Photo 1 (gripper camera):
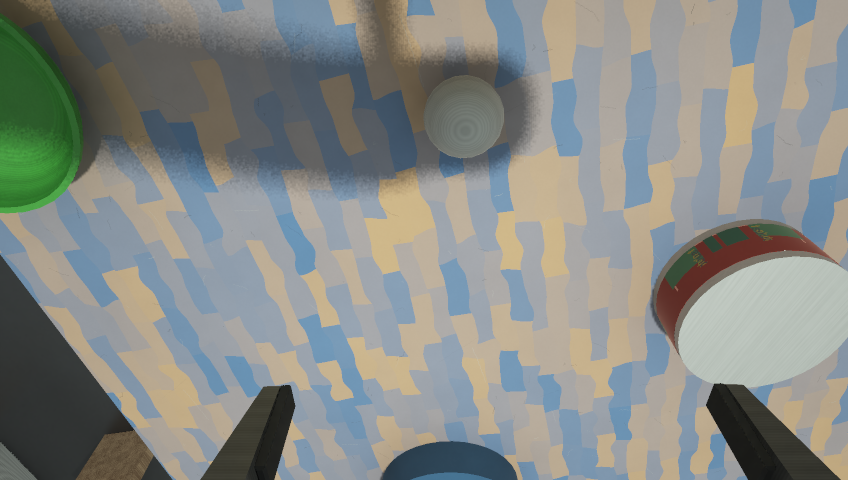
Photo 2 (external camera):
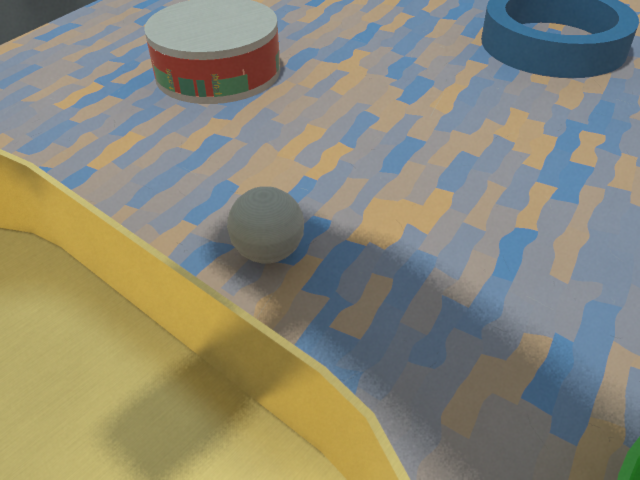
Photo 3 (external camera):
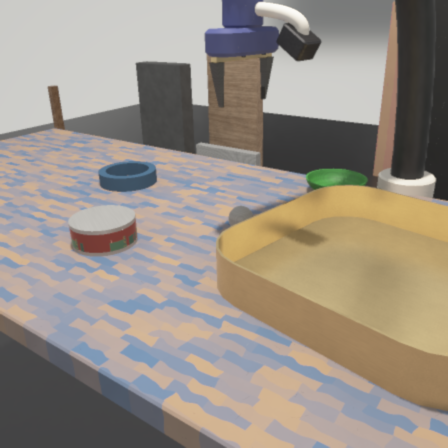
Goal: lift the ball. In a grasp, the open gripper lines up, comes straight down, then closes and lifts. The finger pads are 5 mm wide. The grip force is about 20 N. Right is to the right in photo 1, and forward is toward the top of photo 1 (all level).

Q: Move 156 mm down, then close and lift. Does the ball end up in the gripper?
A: Yes

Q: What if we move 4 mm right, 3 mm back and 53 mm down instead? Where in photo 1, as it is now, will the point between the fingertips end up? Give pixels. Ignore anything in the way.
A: (492, 243)

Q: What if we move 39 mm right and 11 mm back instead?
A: (715, 438)

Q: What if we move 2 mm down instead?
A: (497, 383)

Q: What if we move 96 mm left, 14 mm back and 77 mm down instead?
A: (158, 227)

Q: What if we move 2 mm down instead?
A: (498, 386)

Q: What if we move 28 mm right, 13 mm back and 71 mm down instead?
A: (563, 240)

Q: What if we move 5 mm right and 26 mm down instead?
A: (512, 299)
